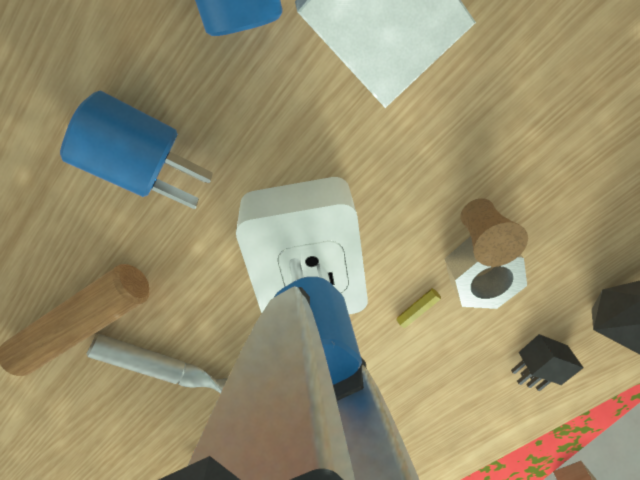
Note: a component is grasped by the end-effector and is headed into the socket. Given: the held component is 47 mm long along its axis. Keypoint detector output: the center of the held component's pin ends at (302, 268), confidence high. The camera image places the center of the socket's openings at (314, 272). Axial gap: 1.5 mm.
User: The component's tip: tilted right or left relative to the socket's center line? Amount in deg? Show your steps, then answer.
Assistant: Tip at (302, 268)
10 mm back along its center line: (306, 286)
If it were straight, that would be at (303, 284)
The difference has a component of 2.3 px right
At about 2.49 px/mm, that's 2.3 / 2.49 = 0.9 mm
Its back end leans asin(0.9 / 10) = 5° that way, so its tip points left
Answer: 5° left
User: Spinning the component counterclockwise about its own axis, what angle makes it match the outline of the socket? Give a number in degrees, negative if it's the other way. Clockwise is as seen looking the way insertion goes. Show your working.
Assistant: Across its tip, its midline runs from (288, 276) to (316, 260)
Matched to the socket, that would run from (286, 272) to (319, 265)
So it's rolled about 25° counterclockwise
Answer: -25
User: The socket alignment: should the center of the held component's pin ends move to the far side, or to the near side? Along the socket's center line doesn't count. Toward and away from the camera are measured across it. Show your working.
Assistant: Tip at (302, 268), socket at (314, 272)
Gap along the axis ≈ 1.5 mm
Pushed straight in, it lands at (302, 266)
Its miss has a component of 6.7 px to the near side
Scale that way ≈ 1.83 px/mm
Offset = 6.7 / 1.83 = 3.7 mm
Answer: Far side
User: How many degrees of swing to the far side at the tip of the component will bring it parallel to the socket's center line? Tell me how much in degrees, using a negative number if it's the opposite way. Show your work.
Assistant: Tip at (302, 268)
10 mm back along its center line: (306, 286)
If it were straight, that would be at (303, 284)
The difference has a component of 2.4 px to the far side
At about 1.89 px/mm, that's 2.4 / 1.89 = 1.3 mm
Its back end leans asin(1.3 / 10) = 7° that way, so its tip points to the near side
Answer: 7
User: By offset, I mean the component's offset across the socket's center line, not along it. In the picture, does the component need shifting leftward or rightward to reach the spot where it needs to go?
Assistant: It needs shifting rightward.
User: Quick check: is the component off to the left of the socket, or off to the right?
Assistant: It's off to the left.
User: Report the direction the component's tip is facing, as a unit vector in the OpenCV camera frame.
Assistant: [-0.17, -0.66, 0.73]
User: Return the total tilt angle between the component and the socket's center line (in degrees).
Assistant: 9
